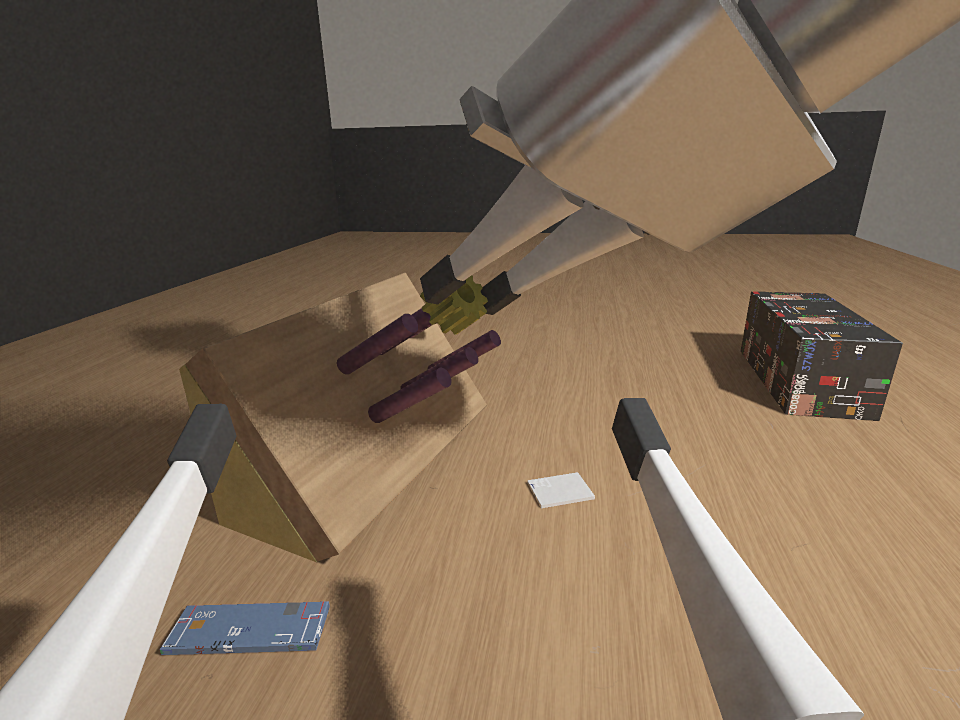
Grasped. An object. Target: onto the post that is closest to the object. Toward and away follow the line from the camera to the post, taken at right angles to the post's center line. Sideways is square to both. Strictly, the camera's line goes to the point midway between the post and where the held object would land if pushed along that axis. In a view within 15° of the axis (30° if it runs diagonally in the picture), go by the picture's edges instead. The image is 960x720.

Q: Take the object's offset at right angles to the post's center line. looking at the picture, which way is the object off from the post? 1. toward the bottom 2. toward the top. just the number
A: 1

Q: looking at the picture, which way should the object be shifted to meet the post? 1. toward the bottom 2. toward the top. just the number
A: 2

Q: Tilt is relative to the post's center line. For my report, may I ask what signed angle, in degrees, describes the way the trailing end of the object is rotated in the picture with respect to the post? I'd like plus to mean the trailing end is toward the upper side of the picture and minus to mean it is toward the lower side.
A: +4°

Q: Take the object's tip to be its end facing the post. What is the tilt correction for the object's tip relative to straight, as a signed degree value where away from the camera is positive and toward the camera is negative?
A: -5°

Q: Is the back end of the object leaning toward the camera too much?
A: Yes

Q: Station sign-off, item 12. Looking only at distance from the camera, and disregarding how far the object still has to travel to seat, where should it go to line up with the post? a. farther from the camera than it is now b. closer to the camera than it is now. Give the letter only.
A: a
